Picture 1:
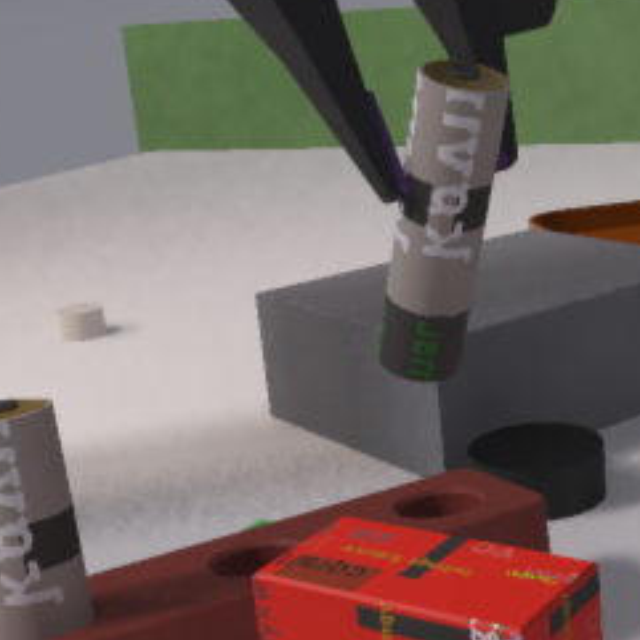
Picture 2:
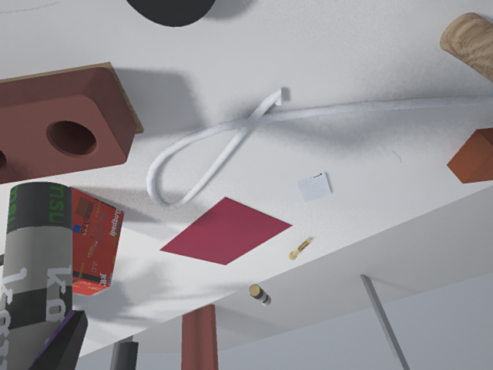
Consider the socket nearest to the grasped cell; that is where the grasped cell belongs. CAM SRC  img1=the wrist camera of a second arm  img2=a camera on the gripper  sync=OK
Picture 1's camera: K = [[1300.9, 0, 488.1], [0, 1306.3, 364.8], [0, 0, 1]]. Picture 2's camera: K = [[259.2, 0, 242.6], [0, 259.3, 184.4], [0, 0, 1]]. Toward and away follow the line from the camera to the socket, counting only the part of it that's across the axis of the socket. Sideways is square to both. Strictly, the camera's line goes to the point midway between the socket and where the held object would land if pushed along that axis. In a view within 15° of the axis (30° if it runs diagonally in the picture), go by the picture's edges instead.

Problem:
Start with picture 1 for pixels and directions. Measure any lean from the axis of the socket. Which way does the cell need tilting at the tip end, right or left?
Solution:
Right

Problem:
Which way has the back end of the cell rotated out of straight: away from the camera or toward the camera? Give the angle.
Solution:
Toward the camera, 20°
